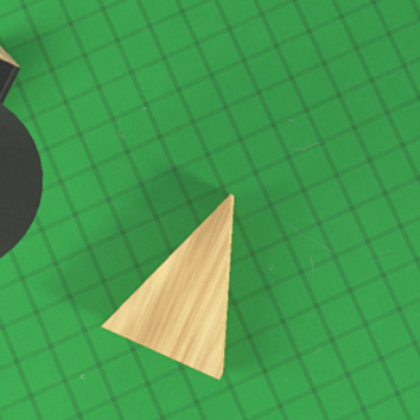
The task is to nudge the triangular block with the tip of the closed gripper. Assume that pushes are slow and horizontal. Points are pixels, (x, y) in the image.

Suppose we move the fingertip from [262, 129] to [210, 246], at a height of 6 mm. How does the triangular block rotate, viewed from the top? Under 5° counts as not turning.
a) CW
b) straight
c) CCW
b
